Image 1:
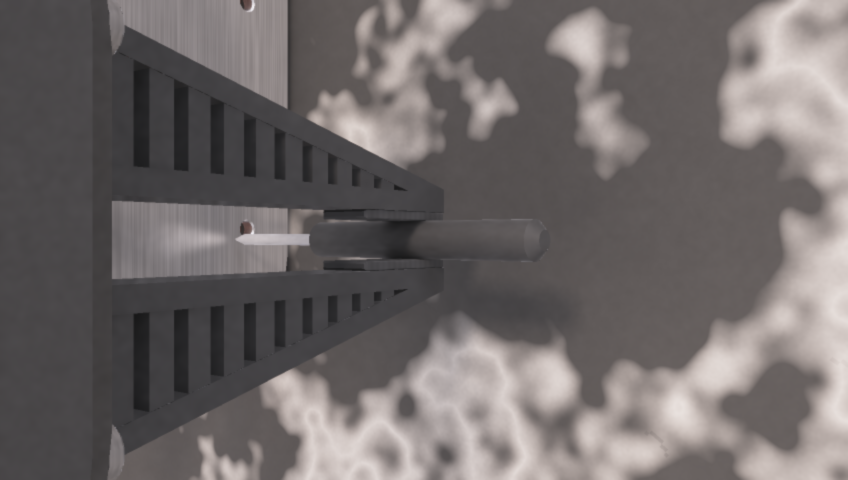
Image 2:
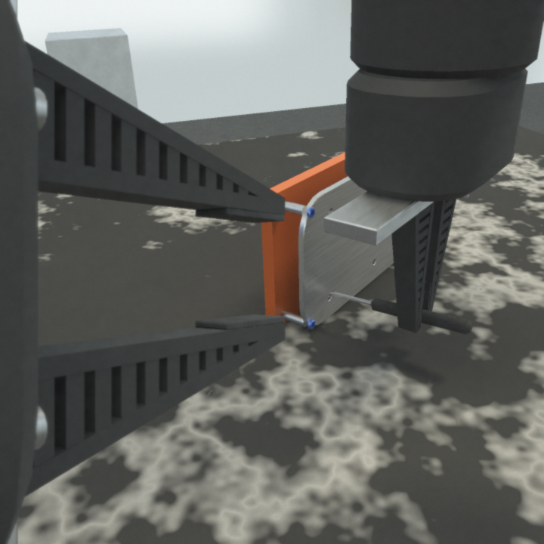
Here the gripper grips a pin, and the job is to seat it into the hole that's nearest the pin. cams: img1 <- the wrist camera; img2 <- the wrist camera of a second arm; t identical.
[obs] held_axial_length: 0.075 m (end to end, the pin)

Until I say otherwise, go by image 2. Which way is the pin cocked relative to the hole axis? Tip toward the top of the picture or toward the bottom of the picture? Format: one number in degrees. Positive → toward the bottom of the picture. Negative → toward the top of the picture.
+4

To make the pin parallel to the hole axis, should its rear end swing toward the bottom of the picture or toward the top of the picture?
down

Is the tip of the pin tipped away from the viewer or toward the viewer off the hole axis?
away

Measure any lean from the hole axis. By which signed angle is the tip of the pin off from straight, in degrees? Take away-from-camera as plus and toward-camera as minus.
+3°

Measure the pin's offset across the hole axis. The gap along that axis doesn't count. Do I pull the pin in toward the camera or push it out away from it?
Push it out away from the camera, 4.2 mm.

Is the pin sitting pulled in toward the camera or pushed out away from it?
Pulled in toward the camera, 4.2 mm.
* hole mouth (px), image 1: [247, 229]
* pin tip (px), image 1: [235, 239]
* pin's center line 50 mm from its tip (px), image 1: [417, 240]
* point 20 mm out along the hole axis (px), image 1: [315, 228]
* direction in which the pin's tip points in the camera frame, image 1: [-0.77, 0.00, 0.64]
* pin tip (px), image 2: [329, 292]
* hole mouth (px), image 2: [329, 297]
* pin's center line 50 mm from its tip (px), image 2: [419, 315]
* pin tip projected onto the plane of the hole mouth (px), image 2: [327, 292]
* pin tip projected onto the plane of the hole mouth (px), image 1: [231, 239]

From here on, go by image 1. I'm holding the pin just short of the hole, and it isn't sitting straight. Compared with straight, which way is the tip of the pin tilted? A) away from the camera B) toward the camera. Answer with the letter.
A

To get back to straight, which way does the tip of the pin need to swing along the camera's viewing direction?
Toward the camera
